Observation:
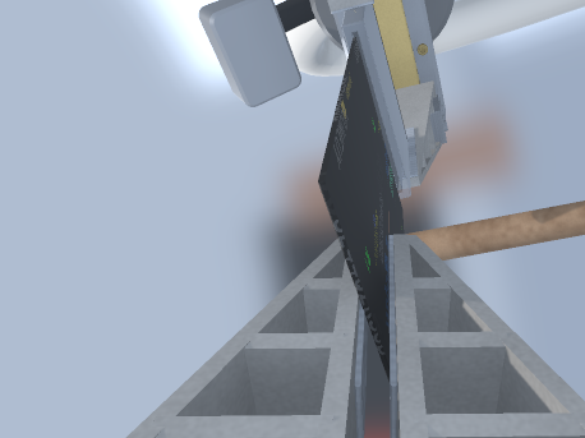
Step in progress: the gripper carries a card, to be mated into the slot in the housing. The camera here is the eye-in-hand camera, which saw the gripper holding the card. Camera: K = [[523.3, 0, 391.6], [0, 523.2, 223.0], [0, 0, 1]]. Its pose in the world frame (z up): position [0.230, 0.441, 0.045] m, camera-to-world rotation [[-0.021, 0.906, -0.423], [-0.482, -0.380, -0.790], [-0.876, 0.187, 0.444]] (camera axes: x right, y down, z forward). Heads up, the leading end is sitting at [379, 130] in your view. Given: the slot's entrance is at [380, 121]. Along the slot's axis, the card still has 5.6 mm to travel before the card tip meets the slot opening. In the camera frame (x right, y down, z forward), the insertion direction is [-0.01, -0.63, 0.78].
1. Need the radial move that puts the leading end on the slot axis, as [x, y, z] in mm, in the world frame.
[0.0, 0.0, 0.0]
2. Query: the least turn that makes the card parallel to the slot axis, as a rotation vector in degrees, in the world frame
[0, -4, -7]
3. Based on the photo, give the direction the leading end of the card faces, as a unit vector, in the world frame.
[-0.83, -0.48, 0.30]
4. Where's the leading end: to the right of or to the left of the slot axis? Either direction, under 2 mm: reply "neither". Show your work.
Leading end at [379, 130], slot at [380, 121]
Gap along the axis ≈ 5.6 mm
Pushed straight in, it lands at [380, 121]
Its miss has a component of 0.0 px to the left
Scale that way ≈ 3.34 px/mm
Offset = 0.0 / 3.34 = 0.0 mm
Answer: neither
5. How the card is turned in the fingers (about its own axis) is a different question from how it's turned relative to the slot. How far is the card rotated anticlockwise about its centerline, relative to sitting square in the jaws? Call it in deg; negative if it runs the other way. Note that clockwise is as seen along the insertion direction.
14
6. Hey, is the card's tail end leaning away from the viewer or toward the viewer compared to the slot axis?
Toward
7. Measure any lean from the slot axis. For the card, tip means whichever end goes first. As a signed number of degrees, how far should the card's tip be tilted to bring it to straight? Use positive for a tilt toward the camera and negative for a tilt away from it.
+8°
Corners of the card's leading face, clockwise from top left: [354, 42], [357, 42], [401, 205], [398, 205]
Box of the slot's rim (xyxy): [353, 35, 402, 191]
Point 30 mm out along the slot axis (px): [379, 177]
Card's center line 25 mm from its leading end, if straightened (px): [378, 178]
